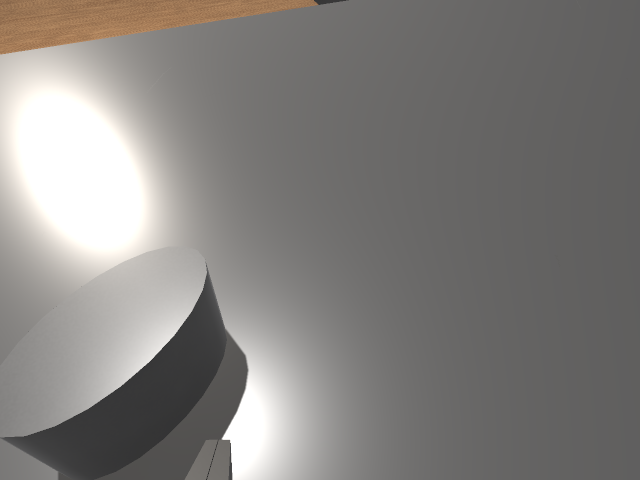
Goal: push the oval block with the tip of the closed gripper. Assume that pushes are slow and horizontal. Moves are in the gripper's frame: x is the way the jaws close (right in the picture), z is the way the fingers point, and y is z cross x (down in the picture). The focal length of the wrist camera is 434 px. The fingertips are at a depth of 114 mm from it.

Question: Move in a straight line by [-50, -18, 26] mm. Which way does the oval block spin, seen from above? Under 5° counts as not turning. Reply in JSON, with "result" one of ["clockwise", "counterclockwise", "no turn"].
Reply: {"result": "clockwise"}

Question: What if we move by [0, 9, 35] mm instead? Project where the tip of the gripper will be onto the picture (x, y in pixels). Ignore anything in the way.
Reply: [241, 402]

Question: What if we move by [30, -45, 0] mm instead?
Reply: [339, 292]
